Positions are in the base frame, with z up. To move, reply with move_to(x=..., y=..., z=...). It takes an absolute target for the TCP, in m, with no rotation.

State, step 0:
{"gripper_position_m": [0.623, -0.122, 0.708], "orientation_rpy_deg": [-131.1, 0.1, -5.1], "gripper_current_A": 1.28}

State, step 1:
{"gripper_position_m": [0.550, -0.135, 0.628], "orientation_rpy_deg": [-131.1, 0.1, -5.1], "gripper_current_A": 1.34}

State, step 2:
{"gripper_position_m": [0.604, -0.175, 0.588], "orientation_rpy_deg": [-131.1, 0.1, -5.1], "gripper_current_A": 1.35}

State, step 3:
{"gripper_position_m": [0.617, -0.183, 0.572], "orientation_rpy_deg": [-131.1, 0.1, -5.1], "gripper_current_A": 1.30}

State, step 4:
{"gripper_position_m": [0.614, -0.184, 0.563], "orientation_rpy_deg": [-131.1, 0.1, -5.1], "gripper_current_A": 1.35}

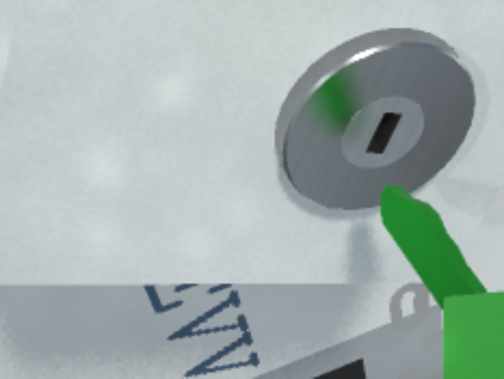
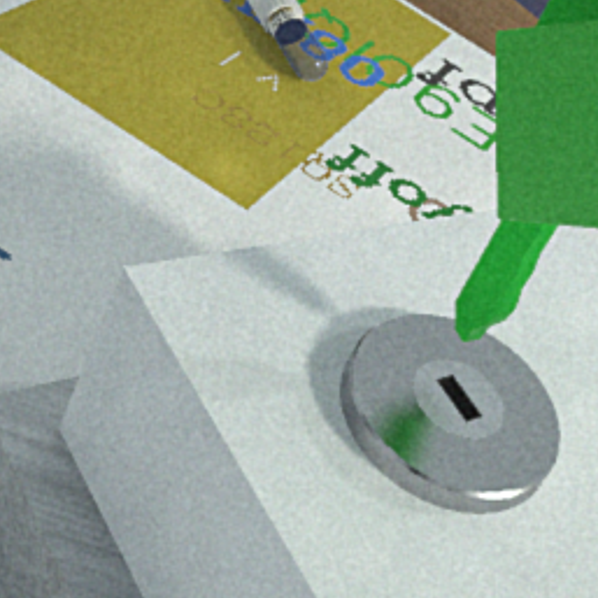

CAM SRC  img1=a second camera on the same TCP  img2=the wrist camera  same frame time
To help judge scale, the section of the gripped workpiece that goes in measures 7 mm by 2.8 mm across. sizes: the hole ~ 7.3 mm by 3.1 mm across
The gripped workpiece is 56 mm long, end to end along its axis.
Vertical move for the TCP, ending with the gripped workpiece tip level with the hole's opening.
move_to(x=0.614, y=-0.184, z=0.555)
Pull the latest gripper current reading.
1.35 A
